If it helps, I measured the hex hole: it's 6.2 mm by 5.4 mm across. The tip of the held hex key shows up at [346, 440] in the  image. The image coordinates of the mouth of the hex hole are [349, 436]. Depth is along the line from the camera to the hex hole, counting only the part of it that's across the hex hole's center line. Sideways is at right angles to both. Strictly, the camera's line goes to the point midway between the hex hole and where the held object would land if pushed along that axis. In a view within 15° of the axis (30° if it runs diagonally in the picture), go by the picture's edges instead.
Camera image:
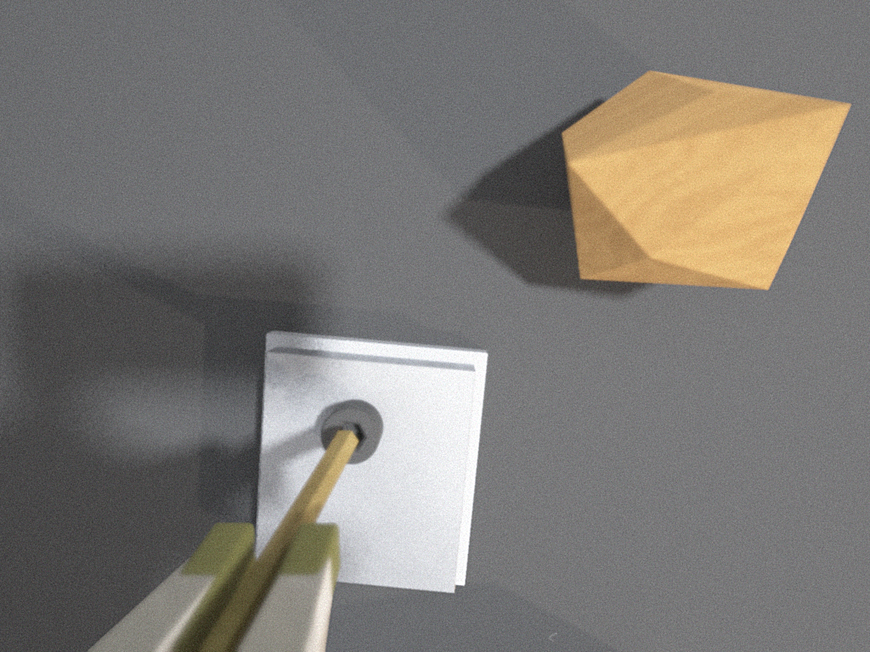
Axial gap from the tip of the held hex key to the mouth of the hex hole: 5 mm
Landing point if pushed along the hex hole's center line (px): [350, 432]
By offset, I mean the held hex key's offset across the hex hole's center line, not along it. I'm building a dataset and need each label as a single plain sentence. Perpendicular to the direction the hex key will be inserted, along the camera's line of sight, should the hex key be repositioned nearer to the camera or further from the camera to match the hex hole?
It should be repositioned further from the camera.
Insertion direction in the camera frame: [0.03, -0.11, 0.99]
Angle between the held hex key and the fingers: 6°
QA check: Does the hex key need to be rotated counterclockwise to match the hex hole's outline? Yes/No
No
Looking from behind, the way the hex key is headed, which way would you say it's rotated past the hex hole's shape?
Counterclockwise.
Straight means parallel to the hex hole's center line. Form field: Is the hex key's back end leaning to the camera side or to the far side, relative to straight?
The back end leans 8° to the far side.
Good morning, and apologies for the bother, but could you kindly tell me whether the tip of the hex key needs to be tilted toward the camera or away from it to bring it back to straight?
Away
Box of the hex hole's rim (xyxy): [336, 424, 363, 448]
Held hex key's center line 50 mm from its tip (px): [247, 611]
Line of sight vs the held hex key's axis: 28°
